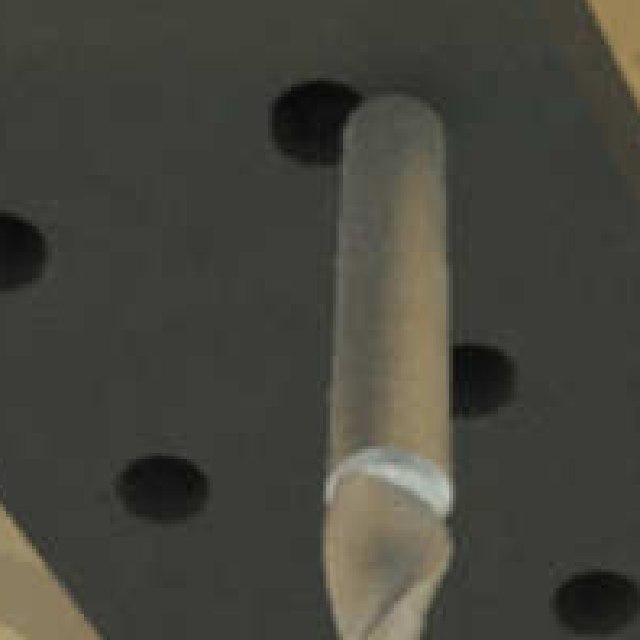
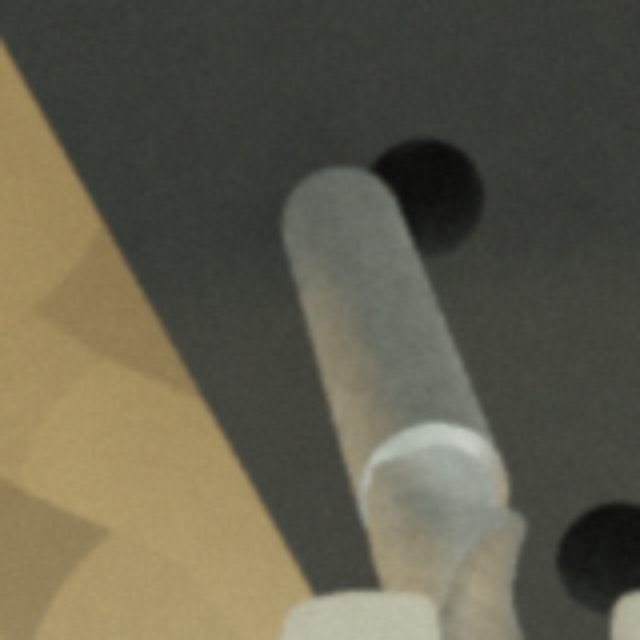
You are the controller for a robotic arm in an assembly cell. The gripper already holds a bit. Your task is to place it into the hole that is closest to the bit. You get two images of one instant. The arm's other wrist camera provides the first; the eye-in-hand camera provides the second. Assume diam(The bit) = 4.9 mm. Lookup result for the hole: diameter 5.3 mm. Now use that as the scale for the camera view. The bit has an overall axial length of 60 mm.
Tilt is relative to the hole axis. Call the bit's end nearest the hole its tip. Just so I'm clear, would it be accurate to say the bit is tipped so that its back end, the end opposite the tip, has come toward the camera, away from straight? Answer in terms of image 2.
No

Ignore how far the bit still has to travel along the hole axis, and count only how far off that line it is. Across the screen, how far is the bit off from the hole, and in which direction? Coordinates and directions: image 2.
3.6 mm to the left

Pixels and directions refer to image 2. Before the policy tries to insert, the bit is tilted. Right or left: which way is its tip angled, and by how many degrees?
Left, 3 degrees

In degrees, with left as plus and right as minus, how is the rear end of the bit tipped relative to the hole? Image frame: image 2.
-3°

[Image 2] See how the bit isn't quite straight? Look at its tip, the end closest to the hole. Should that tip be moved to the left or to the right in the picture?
Right
